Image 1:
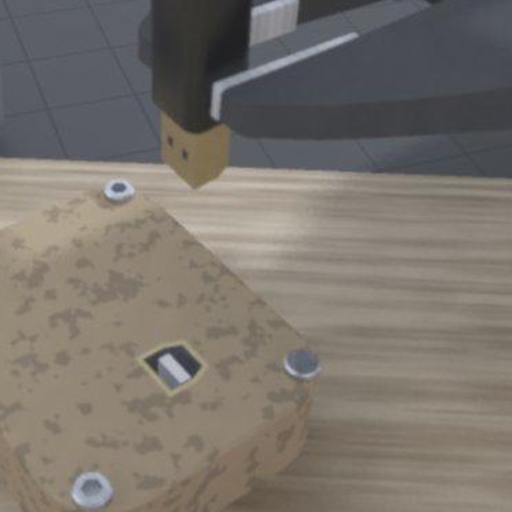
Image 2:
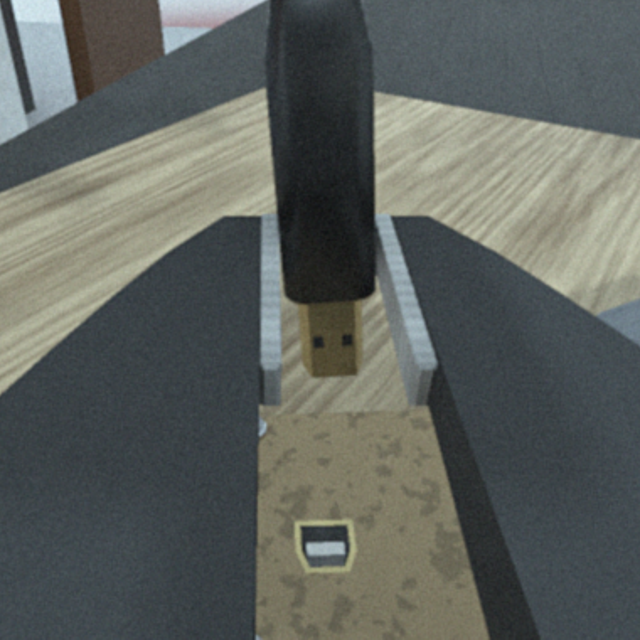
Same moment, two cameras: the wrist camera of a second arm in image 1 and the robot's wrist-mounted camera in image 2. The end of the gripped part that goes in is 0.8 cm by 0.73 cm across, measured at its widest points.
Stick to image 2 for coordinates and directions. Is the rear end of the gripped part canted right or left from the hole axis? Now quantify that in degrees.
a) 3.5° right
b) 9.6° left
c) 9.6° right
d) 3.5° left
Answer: d
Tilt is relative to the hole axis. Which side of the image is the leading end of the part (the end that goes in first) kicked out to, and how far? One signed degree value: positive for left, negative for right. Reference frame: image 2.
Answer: -3.5°
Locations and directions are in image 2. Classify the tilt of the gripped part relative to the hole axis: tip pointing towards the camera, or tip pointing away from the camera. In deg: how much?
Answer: 3.8° towards
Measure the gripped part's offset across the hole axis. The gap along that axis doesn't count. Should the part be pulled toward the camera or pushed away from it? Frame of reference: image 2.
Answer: pushed
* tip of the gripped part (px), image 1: (197, 165)
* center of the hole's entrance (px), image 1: (174, 365)
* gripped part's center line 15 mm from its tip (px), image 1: (199, 89)
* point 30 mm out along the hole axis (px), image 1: (180, 238)
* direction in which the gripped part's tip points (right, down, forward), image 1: [0.02, 0.74, 0.67]
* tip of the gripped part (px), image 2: (332, 360)
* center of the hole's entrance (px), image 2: (325, 545)
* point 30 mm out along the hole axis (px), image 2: (328, 418)
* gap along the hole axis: 43.3 mm
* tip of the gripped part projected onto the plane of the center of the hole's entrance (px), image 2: (327, 560)
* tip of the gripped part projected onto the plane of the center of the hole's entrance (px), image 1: (187, 358)
